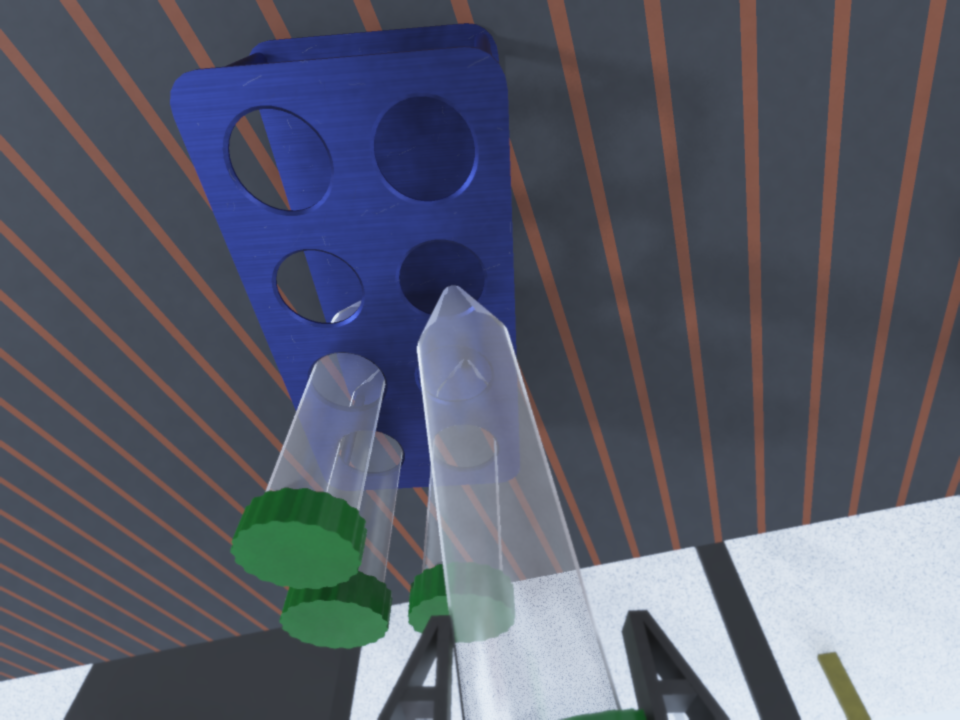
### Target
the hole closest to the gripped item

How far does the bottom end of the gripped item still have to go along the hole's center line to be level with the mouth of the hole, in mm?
2 mm

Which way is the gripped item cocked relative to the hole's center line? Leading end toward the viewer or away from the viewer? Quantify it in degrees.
7 degrees toward

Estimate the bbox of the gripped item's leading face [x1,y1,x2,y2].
[442, 285, 463, 301]

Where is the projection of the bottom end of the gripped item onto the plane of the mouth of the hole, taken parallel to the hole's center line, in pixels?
(453, 290)

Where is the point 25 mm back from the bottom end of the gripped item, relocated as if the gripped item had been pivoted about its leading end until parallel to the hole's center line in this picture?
(450, 339)

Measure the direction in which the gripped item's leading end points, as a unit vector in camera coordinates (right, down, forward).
[-0.17, -0.72, 0.67]

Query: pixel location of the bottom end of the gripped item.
(452, 293)

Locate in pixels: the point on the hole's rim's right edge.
(484, 285)

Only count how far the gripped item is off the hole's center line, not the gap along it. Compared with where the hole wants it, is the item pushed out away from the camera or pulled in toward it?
Pushed out

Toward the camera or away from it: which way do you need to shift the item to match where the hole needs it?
Toward

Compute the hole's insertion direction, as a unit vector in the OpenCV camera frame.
[-0.01, -0.62, 0.78]

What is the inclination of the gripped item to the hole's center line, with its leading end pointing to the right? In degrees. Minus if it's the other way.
-10

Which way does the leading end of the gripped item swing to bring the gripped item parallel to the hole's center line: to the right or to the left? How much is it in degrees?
10 degrees right

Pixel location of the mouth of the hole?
(441, 282)

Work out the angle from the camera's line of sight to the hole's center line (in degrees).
30

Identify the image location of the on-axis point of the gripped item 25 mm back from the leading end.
(464, 348)
